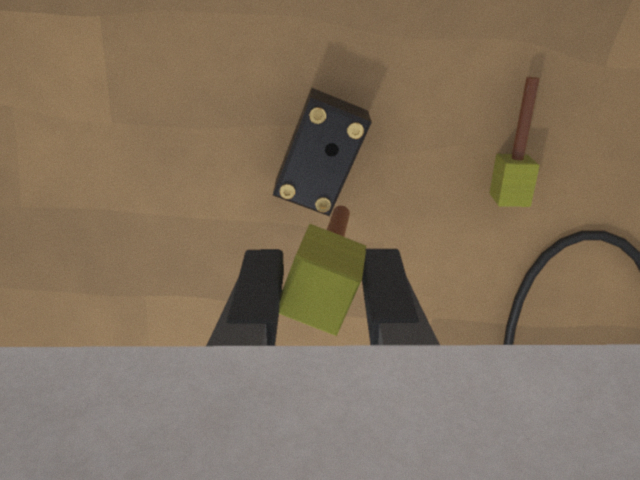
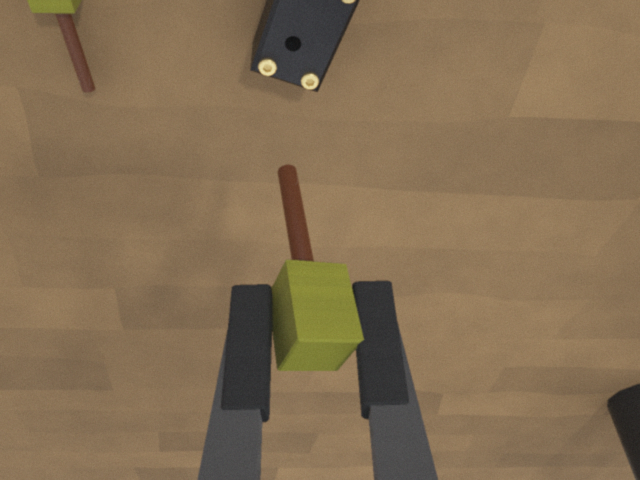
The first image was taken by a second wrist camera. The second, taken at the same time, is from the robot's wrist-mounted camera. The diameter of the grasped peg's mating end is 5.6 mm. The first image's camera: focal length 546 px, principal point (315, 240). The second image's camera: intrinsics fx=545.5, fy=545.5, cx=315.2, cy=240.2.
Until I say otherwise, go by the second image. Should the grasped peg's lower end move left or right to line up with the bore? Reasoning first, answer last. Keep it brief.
Tip at (287, 171), bore at (293, 43)
Gap along the axis ≈ 70.6 mm
Pushed straight in, it lands at (288, 44)
Its miss has a component of 4.6 px left
Scale that way ≈ 2.68 px/mm
Offset = 4.6 / 2.68 = 1.7 mm
Answer: right
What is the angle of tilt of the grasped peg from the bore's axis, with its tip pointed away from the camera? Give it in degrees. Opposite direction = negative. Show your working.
If it were straight, the grasped peg would be seen about 42° from end-on
It's seen about 46° from end-on
Its back end leans 46 - 42 = 4° away from the camera, so its tip points towards the camera
Answer: -4
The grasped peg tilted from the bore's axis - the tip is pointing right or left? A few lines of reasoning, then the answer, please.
Tip at (287, 171)
50 mm back along its center line: (314, 324)
If it were straight, that would be at (285, 318)
The difference has a component of 28.9 px right
At about 4.32 px/mm, that's 28.9 / 4.32 = 6.7 mm
Its back end leans asin(6.7 / 50) = 8° that way, so its tip points left
Answer: left
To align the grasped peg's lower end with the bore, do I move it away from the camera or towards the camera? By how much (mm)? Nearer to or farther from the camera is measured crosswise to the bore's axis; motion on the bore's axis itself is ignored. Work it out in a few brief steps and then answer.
The second image: tip at (287, 171), bore at (293, 43)
The first image: tip at (341, 213), bore at (331, 149)
Let g be the gap along the axis, d the offset away from the second image's camera, and s the offset to the right in the second image
s ≈ -1.7 mm
In the second image it looks 34.7 mm out along the axis: 0.49 g + 0.87 d + 0.01 s = 34.7
In the first image it looks 20.4 mm out along the axis: 0.29 g - 0.95 d - 0.11 s = 20.4
Solving: g = 70.4 mm, d = 0.2 mm
Answer: 0.2 mm towards
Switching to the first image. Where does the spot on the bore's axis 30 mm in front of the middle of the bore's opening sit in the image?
(333, 172)
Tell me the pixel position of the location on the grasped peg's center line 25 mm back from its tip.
(332, 242)
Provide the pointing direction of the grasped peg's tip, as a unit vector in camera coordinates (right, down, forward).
[0.14, -0.37, 0.92]
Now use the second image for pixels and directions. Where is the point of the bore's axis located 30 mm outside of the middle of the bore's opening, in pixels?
(293, 89)
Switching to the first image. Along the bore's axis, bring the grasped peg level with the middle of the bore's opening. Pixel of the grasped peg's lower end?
(335, 149)
